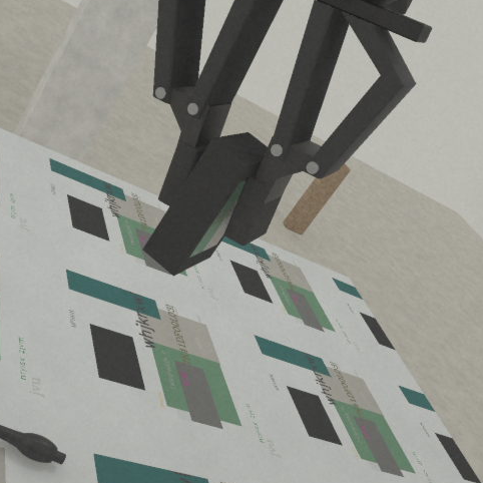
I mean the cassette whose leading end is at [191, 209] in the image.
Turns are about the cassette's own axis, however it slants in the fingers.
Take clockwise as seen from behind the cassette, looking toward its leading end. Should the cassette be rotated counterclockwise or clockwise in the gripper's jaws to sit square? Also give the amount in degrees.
Clockwise, 11°
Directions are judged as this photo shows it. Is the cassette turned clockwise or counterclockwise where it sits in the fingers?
Clockwise
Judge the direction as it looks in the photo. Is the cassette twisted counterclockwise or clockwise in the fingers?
Clockwise
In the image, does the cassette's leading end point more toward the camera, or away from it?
Toward
